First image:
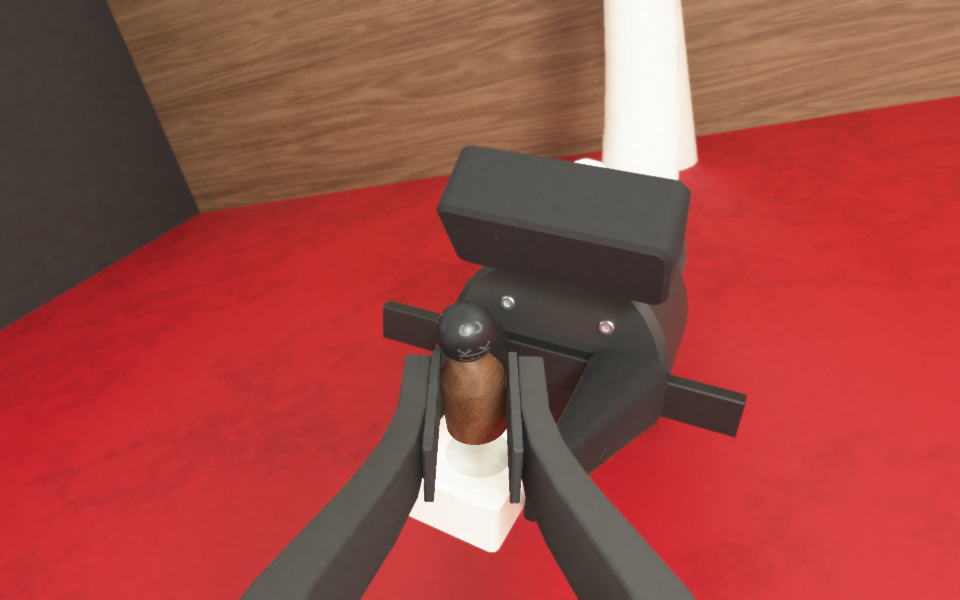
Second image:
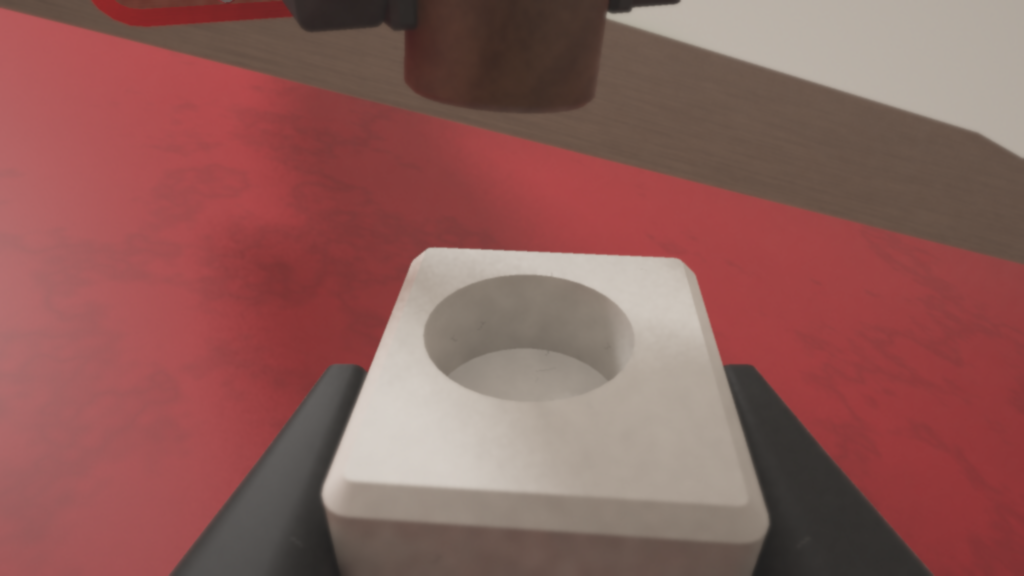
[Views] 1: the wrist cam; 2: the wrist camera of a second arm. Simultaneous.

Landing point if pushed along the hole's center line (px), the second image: (500, 282)
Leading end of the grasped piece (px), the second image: (500, 91)
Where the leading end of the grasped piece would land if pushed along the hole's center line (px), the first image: (476, 474)
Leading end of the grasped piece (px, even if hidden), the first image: (477, 422)
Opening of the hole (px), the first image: (478, 452)
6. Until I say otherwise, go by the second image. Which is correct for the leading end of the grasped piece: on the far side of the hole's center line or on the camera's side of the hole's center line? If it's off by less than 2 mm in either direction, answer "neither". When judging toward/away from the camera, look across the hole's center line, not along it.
Far side
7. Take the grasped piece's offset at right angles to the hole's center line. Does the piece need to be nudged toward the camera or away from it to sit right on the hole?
Toward it
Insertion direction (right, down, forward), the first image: [-0.01, 0.84, 0.54]
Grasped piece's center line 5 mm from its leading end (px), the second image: (505, 21)
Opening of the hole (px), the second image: (528, 329)
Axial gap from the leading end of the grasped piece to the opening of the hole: 17.1 mm
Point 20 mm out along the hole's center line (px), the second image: (535, 79)
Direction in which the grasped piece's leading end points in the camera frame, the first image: [0.09, 0.80, 0.59]
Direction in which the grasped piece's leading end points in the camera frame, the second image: [-0.08, 0.88, 0.47]
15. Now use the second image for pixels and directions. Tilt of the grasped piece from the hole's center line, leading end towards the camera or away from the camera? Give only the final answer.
Towards
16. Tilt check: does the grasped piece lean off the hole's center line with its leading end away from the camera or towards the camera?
Towards
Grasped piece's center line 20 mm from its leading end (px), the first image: (469, 357)
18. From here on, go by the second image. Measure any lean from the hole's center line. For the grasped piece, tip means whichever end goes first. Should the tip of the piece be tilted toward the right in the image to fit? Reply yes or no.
yes
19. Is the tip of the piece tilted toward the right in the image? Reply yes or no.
no
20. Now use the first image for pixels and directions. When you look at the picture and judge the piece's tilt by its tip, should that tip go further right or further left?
The tip should go further left.
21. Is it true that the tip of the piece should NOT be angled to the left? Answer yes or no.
no
